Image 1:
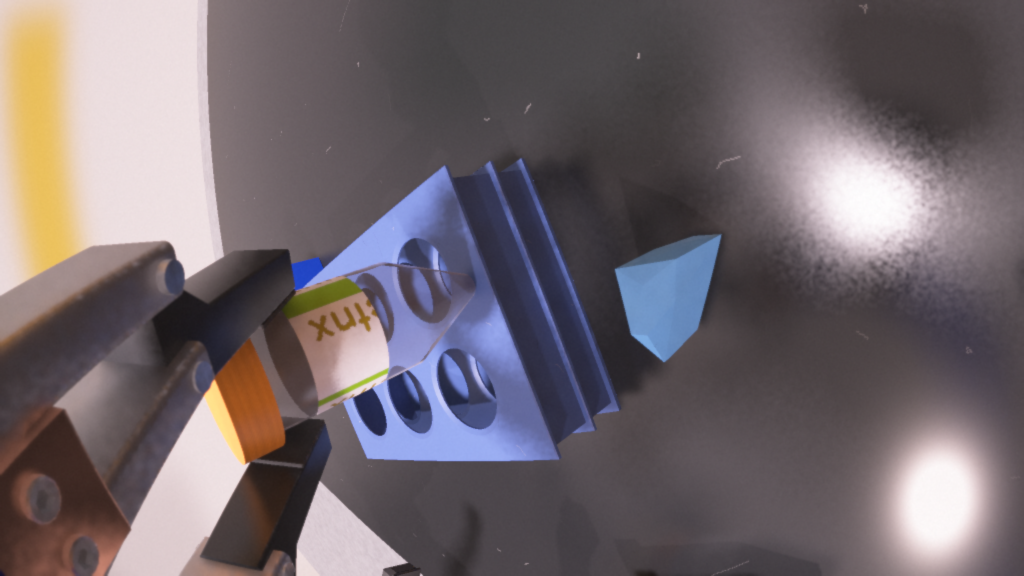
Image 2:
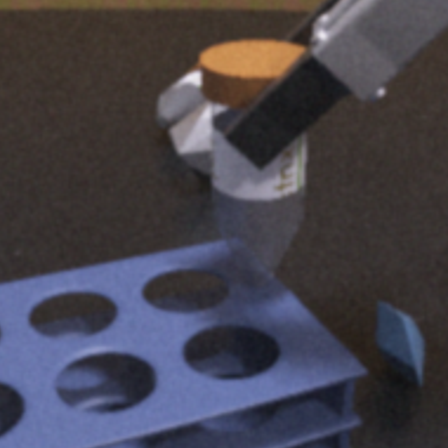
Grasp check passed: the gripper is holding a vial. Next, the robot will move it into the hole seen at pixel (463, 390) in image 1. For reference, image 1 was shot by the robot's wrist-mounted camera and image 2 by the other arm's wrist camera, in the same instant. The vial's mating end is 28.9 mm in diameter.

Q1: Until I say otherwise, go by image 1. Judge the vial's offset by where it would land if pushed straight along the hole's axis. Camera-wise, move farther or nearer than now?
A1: Farther
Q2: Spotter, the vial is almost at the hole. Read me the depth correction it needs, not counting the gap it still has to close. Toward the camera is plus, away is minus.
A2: -25.1 mm
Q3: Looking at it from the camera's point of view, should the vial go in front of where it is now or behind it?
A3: behind
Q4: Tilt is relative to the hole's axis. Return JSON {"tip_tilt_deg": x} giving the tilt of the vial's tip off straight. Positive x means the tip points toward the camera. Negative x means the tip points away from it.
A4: {"tip_tilt_deg": 2.0}
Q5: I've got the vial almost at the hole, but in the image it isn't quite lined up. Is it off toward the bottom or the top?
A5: top
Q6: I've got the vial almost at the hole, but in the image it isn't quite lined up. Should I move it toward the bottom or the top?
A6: bottom
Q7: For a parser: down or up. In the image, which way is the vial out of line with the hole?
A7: up
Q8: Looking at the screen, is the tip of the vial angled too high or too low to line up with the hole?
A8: Too high
